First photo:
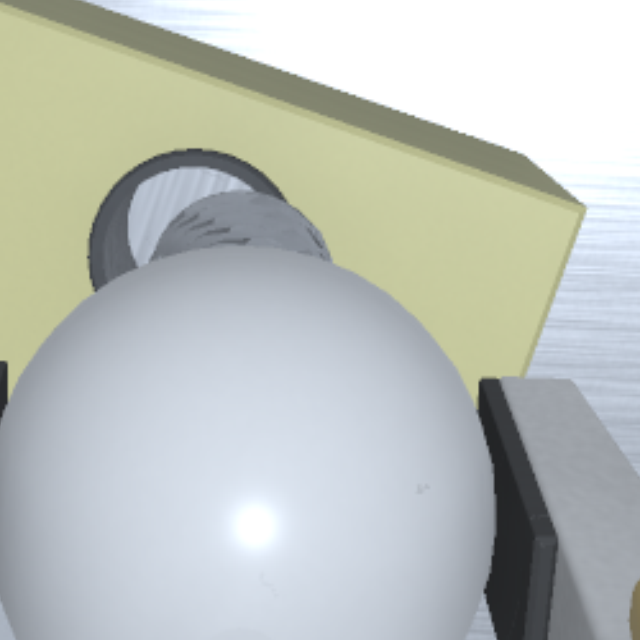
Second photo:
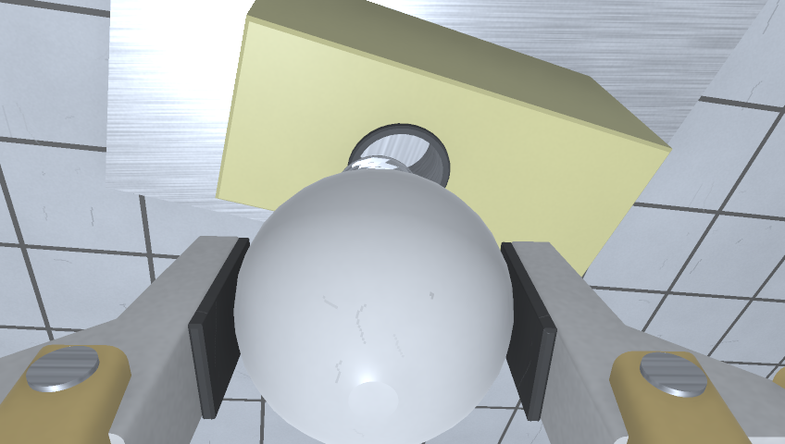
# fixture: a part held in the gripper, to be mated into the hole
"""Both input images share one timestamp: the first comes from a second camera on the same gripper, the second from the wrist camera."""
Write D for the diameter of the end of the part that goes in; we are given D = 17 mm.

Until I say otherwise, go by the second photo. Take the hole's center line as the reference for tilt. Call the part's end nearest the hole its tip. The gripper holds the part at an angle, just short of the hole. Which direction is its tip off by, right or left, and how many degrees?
Right, 2 degrees
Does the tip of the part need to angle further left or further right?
Further left
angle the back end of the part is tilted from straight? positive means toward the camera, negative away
+12°
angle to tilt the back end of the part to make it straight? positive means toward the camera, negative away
-12°
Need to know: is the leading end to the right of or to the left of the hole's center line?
Left
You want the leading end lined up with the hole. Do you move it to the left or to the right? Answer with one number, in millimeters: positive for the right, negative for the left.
4.9
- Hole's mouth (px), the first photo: [194, 258]
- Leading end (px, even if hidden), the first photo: [240, 273]
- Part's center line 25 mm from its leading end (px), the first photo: [240, 407]
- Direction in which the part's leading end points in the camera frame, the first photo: [0.00, -0.27, 0.96]
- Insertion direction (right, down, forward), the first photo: [0.06, -0.06, 1.00]
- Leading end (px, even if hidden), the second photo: [377, 196]
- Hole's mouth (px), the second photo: [399, 174]
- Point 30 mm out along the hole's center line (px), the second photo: [417, 272]
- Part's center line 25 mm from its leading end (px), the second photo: [376, 258]
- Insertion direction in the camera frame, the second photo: [-0.08, -0.58, 0.81]
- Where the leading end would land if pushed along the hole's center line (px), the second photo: [375, 176]
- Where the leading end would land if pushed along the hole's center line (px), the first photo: [245, 257]
